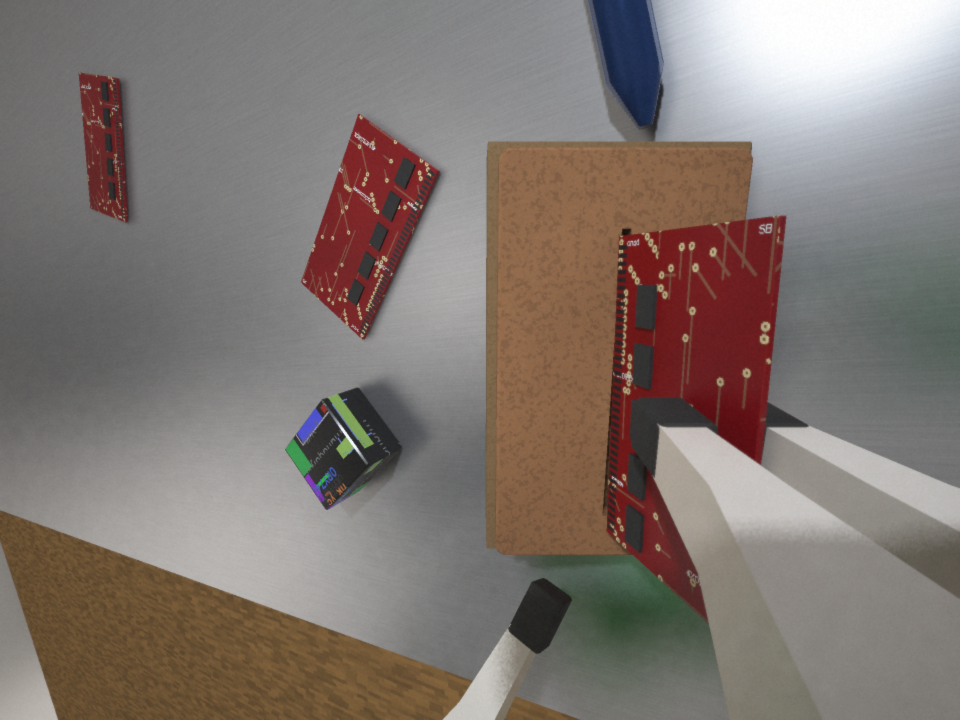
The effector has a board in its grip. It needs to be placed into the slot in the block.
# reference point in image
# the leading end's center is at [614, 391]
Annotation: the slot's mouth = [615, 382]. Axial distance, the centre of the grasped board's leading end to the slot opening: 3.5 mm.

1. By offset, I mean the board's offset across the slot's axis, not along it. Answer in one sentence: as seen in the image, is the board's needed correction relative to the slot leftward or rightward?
Its needed correction is rightward.

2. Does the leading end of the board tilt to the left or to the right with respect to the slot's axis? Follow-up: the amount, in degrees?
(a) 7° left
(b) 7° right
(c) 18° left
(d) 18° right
c

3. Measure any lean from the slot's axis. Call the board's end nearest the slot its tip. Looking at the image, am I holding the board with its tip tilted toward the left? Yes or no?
Yes

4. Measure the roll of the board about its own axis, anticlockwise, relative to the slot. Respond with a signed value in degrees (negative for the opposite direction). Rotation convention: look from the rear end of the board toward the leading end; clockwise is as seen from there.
0

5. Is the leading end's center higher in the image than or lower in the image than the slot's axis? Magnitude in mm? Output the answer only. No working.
lower, 1.5 mm

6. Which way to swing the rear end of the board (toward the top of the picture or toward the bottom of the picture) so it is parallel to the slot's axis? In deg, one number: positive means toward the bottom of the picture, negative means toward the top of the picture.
3

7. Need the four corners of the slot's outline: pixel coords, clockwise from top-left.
[621, 232], [631, 232], [611, 512], [602, 512]

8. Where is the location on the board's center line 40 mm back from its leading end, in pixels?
[735, 440]

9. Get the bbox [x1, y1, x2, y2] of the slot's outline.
[602, 232, 631, 512]

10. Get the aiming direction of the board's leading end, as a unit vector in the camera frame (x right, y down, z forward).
[-0.31, -0.17, 0.94]

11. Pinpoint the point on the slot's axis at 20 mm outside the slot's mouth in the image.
[639, 406]

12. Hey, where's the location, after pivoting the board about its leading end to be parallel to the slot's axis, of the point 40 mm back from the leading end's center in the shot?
[673, 456]

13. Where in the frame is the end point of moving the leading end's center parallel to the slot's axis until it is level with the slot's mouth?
[611, 387]
